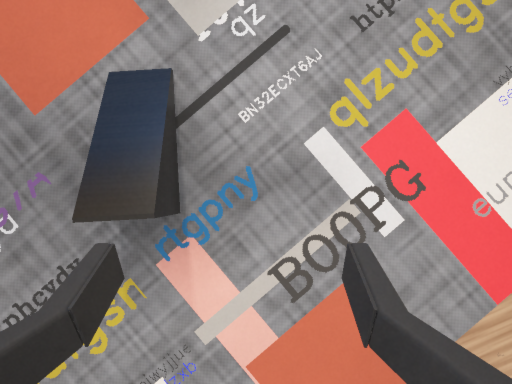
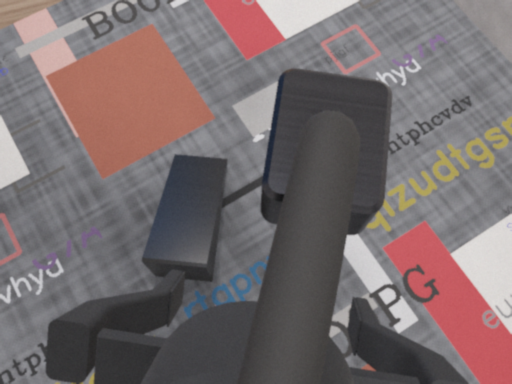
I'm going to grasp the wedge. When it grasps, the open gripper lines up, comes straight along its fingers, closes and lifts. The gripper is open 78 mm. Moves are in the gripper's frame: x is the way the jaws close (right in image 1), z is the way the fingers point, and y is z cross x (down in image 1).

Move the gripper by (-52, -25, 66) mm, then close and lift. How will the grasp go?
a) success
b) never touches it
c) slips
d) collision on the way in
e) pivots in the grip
a
